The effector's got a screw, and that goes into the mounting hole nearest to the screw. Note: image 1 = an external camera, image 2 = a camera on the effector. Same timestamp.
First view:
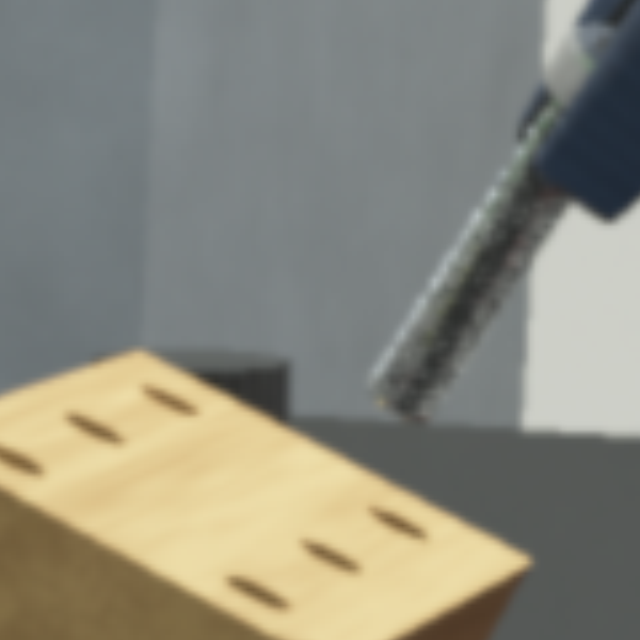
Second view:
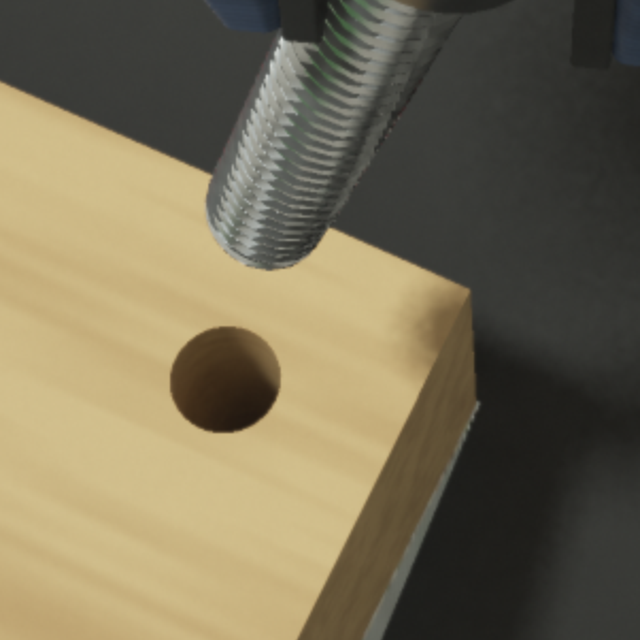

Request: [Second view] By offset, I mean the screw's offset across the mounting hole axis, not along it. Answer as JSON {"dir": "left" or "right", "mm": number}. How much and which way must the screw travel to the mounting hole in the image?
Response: {"dir": "left", "mm": 6}

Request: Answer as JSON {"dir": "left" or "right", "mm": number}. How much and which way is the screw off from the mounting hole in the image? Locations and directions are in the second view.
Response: {"dir": "right", "mm": 6}

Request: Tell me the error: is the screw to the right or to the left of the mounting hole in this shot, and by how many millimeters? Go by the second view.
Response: To the right, 6 millimeters

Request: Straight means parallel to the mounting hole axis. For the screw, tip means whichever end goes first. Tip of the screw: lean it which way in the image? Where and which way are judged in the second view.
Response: Right

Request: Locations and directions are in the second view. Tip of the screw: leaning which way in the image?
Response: Left

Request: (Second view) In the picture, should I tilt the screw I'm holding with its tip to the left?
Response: No
